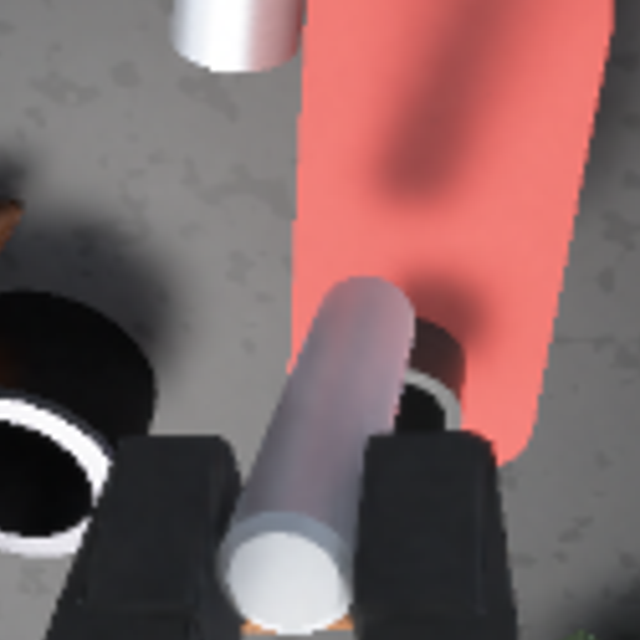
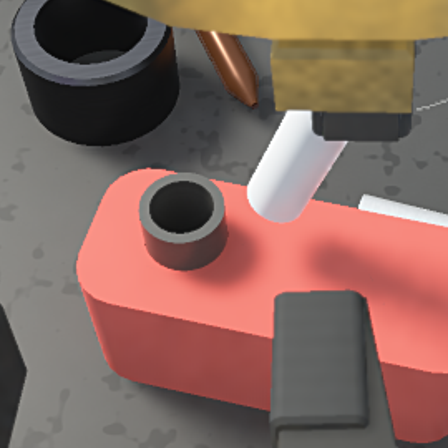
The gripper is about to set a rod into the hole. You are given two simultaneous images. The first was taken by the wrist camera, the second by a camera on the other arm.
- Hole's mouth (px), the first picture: (396,417)
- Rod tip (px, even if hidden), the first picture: (366,318)
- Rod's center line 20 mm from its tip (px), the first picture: (339,402)
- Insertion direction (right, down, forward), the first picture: [-0.01, -0.66, 0.75]
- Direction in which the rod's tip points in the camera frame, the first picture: [-0.01, -0.39, 0.92]
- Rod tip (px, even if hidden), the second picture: (274,200)
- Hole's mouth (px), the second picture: (181,206)
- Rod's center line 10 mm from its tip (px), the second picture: (293,166)
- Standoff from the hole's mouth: 1.4 mm
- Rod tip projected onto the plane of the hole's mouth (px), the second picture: (274,205)
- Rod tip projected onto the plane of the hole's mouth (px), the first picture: (368,309)
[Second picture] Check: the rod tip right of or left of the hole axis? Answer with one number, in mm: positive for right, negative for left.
15.3
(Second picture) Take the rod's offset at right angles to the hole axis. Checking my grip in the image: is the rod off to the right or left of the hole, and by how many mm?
Right, 15.3 mm
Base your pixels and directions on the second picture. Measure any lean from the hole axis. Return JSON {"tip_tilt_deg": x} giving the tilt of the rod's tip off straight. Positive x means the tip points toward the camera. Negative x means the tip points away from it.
{"tip_tilt_deg": -3}
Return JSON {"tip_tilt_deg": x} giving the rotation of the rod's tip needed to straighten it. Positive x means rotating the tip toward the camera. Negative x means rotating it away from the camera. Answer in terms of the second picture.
{"tip_tilt_deg": 3}
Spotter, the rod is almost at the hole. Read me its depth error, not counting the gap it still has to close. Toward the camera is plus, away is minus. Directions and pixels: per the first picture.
+14.7 mm
